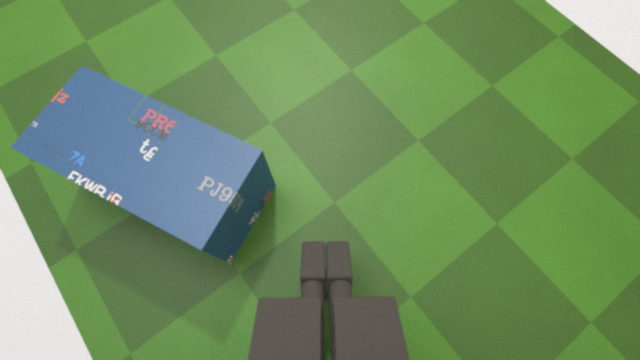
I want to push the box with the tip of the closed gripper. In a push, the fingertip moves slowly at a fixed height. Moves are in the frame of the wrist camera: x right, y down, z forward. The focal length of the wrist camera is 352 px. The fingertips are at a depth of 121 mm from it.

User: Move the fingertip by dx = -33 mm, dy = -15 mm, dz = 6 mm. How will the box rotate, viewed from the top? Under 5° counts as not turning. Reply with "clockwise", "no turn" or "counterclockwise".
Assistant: no turn
